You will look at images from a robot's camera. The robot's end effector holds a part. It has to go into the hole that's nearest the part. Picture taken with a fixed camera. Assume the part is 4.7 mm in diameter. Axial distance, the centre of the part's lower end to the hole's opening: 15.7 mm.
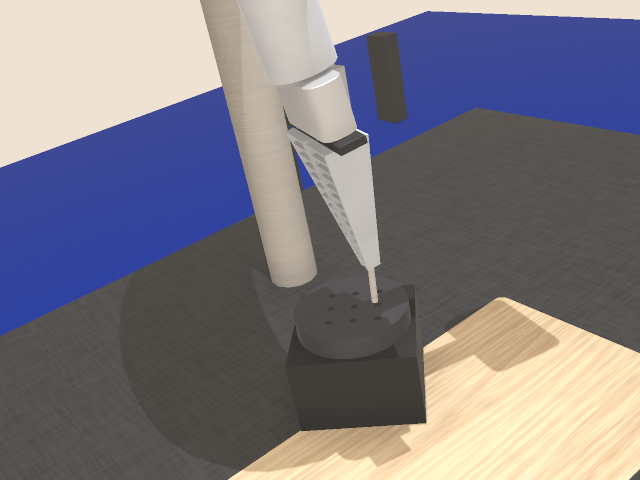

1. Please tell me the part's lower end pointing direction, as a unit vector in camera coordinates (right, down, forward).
[0.14, 0.87, 0.48]
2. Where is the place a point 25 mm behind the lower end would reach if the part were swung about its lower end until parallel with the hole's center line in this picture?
x=370, y=273
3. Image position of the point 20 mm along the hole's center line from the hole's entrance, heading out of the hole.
x=373, y=296
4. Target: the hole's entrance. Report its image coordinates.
x=377, y=318
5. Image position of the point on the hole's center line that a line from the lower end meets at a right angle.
x=374, y=301
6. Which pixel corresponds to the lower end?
x=375, y=301
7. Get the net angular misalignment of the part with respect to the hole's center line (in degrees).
2°
